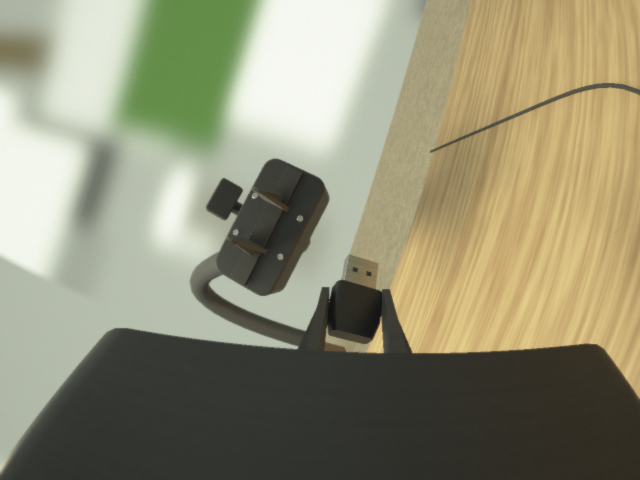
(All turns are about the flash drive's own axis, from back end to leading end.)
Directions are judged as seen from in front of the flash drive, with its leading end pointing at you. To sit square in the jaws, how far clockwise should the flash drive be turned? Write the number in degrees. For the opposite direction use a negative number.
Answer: +18
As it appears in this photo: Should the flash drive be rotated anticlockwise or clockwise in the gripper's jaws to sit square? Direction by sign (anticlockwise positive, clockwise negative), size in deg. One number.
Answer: +18
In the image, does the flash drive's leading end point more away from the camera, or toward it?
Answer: Away
